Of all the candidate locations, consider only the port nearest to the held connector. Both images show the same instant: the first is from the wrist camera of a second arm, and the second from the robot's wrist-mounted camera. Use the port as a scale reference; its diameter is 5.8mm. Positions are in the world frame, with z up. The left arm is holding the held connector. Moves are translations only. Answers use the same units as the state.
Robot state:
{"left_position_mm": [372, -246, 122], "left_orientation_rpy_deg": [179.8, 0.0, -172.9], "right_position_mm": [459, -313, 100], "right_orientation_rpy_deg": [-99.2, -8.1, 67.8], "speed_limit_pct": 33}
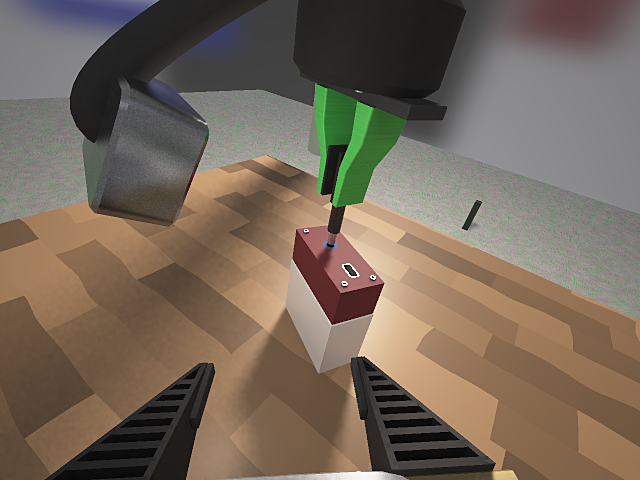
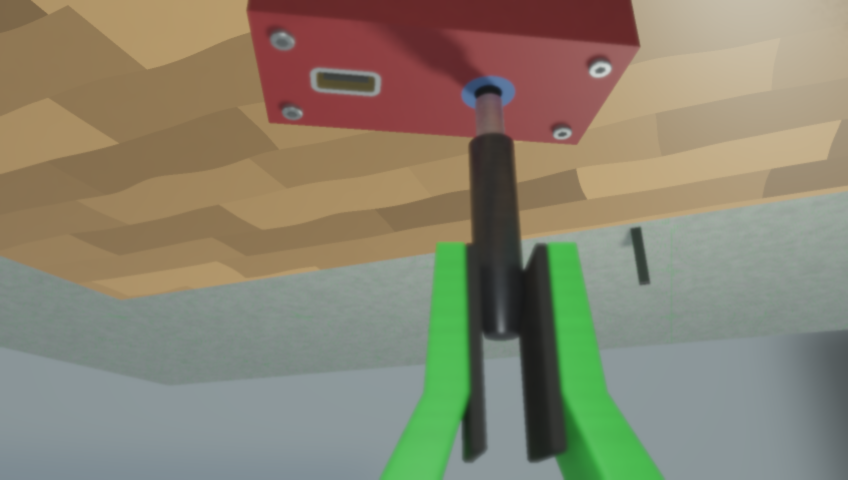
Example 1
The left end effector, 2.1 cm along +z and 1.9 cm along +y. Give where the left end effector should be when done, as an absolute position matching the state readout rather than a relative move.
[372, -227, 143]
